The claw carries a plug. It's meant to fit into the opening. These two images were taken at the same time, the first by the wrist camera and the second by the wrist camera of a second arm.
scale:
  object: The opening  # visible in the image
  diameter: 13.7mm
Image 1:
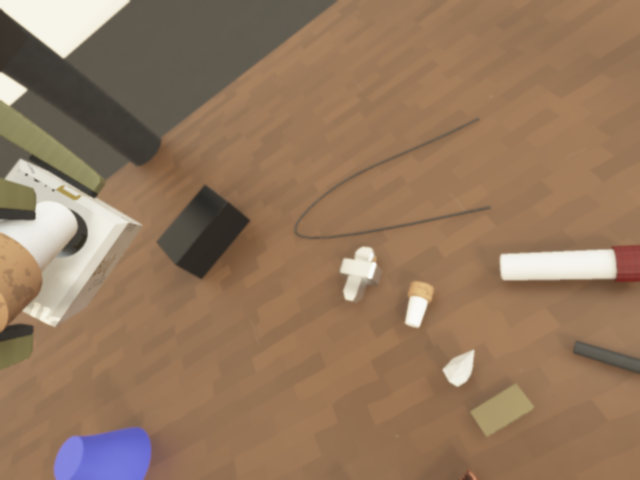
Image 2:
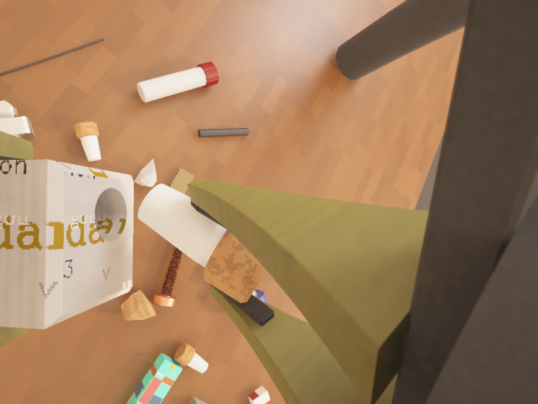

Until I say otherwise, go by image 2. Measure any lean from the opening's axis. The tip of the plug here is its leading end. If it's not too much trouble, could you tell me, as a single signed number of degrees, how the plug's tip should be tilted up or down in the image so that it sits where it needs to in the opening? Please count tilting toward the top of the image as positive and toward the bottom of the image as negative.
-31°
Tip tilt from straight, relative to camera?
3° toward the camera.
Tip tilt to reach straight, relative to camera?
3° away from the camera.
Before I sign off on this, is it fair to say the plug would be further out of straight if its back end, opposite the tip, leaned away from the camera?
Yes
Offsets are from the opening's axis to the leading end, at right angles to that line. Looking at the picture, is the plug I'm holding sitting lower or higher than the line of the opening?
higher
